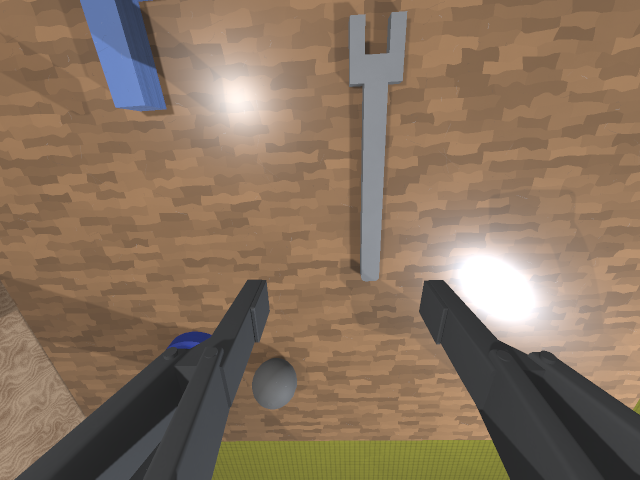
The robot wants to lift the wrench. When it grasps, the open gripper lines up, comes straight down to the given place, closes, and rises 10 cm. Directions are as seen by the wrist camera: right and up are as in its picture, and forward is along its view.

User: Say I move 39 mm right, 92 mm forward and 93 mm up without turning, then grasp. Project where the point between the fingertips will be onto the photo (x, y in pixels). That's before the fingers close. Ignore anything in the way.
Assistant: (375, 177)

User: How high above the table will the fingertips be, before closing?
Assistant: 7 mm

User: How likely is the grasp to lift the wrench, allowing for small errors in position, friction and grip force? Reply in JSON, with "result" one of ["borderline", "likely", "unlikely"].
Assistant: {"result": "likely"}

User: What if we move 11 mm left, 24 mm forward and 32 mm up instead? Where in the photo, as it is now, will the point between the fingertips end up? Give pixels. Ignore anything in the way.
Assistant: (324, 241)

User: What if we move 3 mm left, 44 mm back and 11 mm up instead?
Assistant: (348, 294)

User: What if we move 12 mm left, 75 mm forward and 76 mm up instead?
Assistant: (322, 190)

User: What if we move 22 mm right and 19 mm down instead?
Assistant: (382, 328)
